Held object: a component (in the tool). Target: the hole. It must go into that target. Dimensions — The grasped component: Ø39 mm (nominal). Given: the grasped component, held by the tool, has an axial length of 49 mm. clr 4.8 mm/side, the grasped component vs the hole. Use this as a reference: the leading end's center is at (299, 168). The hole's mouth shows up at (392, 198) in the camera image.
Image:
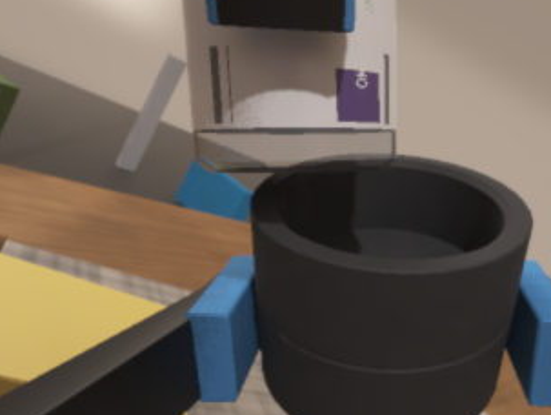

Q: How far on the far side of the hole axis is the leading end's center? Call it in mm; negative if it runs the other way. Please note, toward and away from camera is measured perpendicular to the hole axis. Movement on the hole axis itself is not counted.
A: -3.1

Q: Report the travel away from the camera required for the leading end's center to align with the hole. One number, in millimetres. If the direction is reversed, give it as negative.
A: 3.1

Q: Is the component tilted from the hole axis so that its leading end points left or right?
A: right

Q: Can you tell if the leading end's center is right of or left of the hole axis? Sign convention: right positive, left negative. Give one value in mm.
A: -19.5

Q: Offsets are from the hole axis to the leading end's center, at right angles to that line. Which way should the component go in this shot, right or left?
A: It should go right.

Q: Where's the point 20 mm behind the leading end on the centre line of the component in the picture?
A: (295, 64)

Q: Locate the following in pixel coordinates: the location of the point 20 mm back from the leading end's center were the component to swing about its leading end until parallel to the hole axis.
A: (297, 64)

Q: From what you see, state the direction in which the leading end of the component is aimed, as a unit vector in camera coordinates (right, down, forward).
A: [0.01, 0.98, 0.19]

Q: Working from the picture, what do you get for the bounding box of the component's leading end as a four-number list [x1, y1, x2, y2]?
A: [207, 165, 386, 173]

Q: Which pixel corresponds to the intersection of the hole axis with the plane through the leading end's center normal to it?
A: (395, 167)

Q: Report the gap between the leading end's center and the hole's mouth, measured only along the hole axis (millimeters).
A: 7.0 mm

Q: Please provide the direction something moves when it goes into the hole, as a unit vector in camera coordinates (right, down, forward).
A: [-0.07, 0.87, 0.48]

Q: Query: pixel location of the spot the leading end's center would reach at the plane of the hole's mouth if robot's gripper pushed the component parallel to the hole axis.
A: (300, 201)

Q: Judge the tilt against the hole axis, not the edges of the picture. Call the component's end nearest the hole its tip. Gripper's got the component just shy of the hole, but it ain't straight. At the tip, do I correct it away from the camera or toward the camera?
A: Away

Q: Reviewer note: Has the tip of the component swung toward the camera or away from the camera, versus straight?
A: The tip has swung 18.2° toward the camera.

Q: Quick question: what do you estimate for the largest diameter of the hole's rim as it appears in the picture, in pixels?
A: 228 px

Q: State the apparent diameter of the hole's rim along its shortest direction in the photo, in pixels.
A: 93 px

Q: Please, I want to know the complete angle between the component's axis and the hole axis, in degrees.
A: 18.5°
